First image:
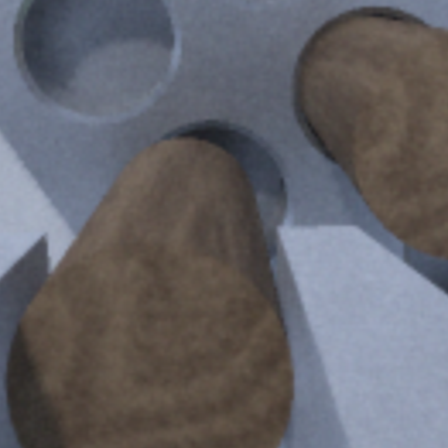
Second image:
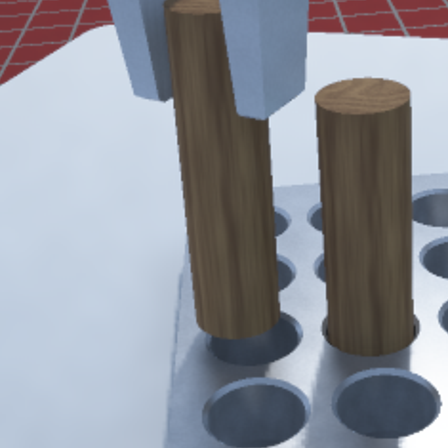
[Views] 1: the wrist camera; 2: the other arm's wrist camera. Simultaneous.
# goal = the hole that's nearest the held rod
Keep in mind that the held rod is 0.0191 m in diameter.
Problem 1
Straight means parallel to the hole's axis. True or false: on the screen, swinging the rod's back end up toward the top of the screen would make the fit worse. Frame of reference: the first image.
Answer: True

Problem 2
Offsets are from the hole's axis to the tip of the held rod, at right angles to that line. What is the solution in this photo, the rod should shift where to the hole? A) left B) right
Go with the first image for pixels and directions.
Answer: B

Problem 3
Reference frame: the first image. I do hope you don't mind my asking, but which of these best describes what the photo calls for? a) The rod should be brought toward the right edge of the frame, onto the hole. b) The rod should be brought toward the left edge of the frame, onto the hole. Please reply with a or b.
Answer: a

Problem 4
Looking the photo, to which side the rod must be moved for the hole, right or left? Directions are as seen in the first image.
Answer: Right
